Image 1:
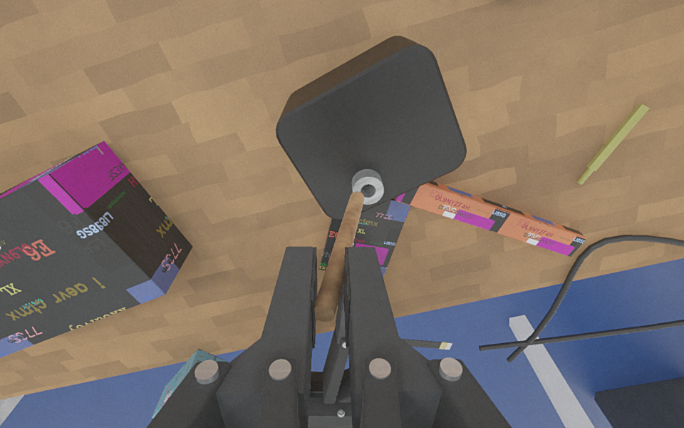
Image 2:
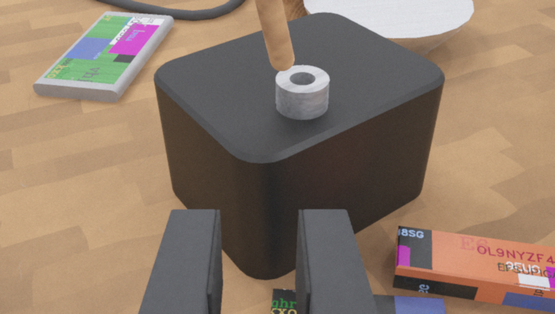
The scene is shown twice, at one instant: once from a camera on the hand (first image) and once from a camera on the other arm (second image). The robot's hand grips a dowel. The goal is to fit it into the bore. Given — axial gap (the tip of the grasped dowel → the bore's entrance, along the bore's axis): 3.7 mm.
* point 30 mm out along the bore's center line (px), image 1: (374, 224)

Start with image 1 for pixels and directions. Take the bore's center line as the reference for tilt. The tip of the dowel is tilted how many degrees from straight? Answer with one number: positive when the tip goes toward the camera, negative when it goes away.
-2.2°
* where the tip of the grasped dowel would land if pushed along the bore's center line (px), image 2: (284, 80)
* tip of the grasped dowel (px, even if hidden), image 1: (358, 195)
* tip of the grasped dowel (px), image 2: (284, 69)
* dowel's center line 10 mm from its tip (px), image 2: (277, 37)

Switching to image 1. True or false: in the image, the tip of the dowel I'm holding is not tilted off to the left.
True

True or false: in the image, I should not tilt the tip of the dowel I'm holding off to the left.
False
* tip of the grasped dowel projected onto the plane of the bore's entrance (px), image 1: (357, 191)
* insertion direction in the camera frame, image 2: [0.01, 0.78, 0.63]

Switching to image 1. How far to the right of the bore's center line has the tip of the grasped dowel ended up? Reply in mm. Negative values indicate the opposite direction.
-5.1

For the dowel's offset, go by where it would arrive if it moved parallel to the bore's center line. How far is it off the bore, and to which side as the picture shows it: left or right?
5.1 mm to the left
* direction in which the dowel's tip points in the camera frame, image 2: [0.21, 0.74, 0.63]
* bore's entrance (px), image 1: (368, 191)
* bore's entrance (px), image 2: (302, 78)
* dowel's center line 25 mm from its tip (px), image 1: (349, 223)
